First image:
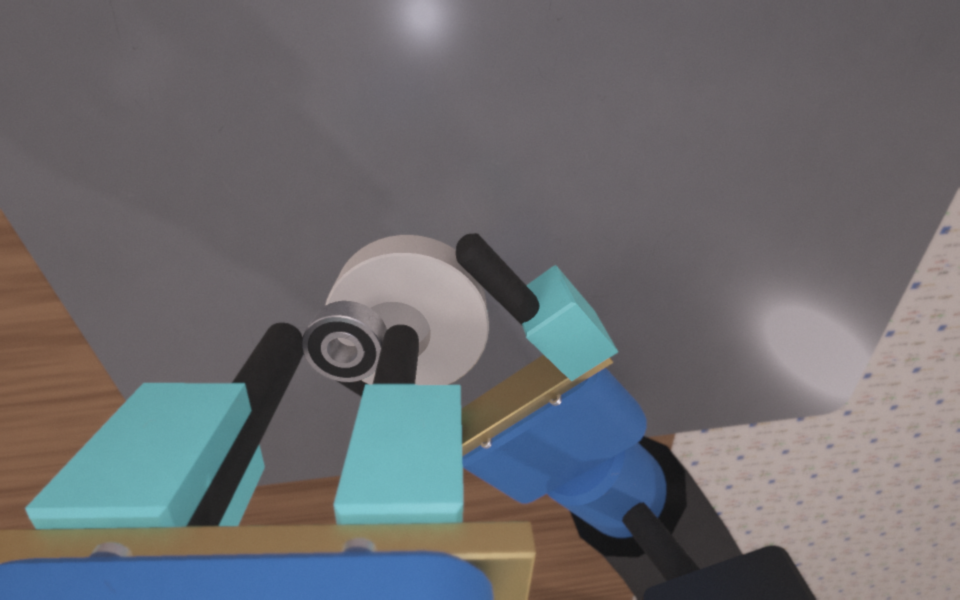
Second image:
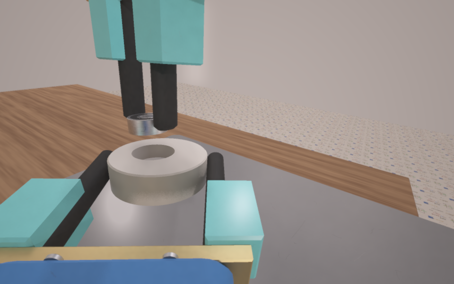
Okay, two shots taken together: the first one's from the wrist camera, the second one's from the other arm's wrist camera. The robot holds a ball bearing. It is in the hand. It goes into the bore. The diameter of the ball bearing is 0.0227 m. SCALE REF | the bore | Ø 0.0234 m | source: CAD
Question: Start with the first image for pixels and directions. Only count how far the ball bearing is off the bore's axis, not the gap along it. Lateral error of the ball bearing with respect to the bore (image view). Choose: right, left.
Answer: Left
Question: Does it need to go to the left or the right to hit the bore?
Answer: right
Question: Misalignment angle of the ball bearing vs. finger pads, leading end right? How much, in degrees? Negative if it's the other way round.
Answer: +3
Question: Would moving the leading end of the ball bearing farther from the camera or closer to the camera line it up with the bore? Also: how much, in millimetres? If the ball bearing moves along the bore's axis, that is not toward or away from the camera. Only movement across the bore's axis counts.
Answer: 1.6 mm farther
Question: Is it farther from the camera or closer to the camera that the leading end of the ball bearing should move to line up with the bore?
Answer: farther
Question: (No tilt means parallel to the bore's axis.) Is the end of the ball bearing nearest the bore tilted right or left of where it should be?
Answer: right
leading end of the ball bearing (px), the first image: (350, 333)
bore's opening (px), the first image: (394, 333)
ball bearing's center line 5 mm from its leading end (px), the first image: (345, 343)
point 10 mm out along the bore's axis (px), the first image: (390, 351)
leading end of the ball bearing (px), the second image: (149, 130)
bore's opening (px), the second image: (153, 151)
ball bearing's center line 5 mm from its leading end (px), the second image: (148, 122)
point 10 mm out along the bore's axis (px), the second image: (152, 134)
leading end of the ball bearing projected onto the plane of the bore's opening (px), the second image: (149, 144)
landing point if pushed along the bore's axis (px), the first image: (355, 319)
